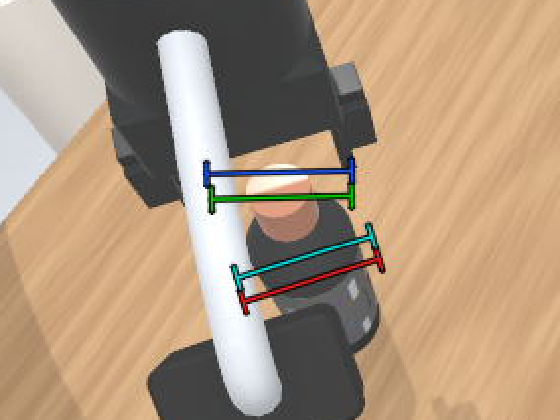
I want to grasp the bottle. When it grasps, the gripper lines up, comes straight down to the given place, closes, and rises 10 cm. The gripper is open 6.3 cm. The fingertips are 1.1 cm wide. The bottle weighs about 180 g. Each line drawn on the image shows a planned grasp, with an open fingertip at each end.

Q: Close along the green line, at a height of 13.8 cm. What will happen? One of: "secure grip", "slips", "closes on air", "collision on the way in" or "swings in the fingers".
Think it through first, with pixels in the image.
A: Open fingertips: [211, 199] and [351, 196]
Way in: clear.
The fingers overlap it by 0.8 cm from their tips.
Width at the pads: 2.7 cm
Once gripped, the pads press on it head-on.
Weight: about 180 g
Center of mass: [316, 273], 0.1 cm horizontally from the middle of where it's gripped
The pads can hold that.
Answer: secure grip
